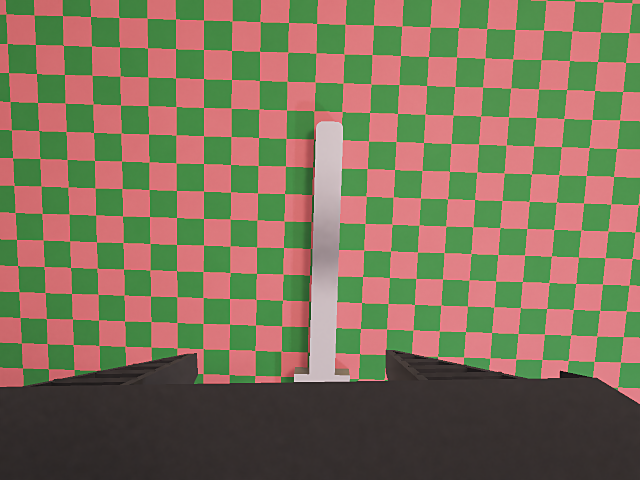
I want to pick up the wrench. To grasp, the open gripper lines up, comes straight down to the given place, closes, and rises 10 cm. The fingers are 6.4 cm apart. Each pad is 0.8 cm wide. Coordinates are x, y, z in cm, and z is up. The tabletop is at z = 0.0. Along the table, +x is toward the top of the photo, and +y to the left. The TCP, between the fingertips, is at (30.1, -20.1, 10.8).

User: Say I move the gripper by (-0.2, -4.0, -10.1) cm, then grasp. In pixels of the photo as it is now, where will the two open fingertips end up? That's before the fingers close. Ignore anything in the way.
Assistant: (318, 295) and (419, 293)

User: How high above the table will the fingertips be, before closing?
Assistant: 0.7 cm

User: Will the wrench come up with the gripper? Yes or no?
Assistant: No

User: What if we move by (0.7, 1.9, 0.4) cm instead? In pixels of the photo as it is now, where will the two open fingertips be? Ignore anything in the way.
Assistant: (133, 349) and (329, 346)
